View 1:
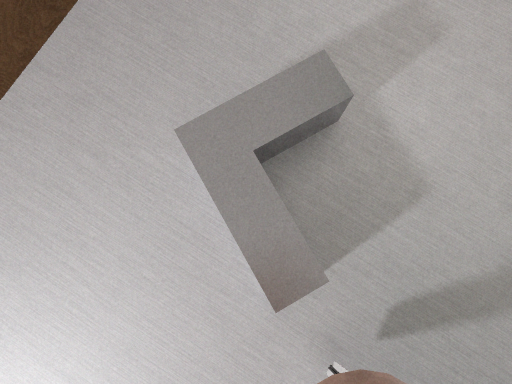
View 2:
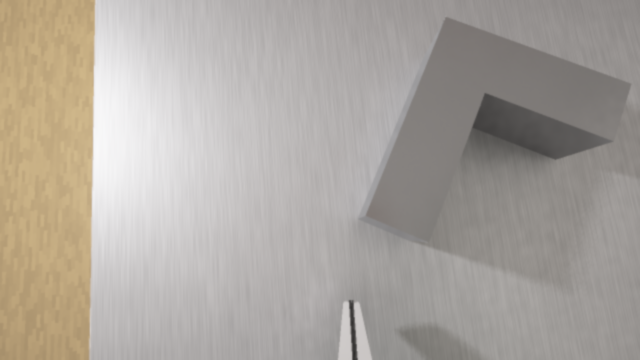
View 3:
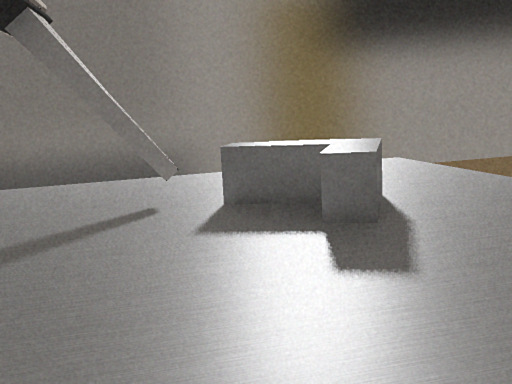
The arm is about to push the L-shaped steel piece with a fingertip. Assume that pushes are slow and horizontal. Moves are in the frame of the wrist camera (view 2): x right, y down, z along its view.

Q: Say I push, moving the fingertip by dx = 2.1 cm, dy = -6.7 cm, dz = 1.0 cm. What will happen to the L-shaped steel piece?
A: It slides, and turns clockwise by about 15° (seen from above).
